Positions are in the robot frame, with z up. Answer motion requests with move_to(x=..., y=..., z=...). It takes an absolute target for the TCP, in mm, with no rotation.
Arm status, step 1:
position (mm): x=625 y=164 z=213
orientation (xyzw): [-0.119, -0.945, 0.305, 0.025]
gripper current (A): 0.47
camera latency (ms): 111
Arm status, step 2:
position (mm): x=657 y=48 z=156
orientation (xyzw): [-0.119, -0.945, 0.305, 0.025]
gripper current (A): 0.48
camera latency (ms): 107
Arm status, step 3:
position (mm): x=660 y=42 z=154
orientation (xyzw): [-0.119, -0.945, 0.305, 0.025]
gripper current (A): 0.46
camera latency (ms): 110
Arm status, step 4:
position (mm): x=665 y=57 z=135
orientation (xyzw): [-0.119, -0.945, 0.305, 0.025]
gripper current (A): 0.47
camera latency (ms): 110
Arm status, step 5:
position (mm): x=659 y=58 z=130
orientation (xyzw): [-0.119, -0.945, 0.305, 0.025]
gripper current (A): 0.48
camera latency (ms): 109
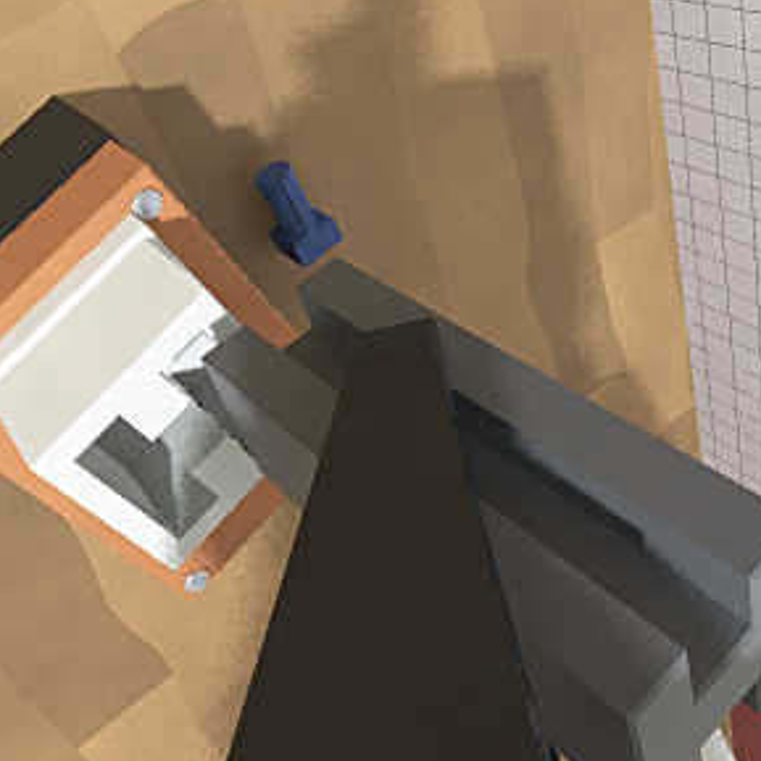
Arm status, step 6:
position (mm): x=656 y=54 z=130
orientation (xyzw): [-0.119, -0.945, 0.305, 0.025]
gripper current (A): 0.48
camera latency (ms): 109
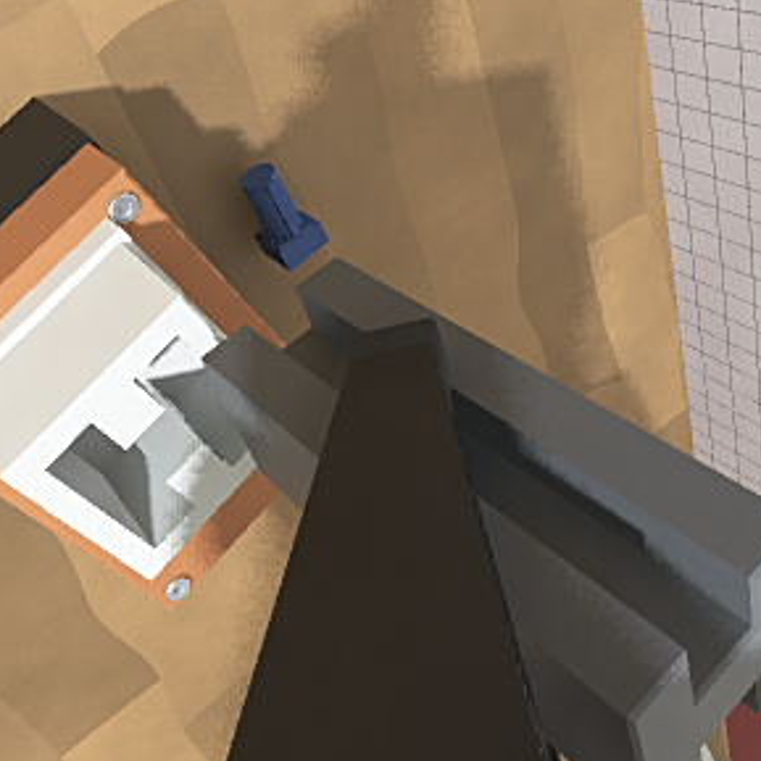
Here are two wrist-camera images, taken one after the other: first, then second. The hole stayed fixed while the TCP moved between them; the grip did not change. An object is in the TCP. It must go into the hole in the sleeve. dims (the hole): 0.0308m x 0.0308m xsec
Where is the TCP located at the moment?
x=656 y=54 z=130
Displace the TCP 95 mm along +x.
move_to(x=751, y=54, z=130)
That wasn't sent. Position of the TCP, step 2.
x=657 y=48 z=156
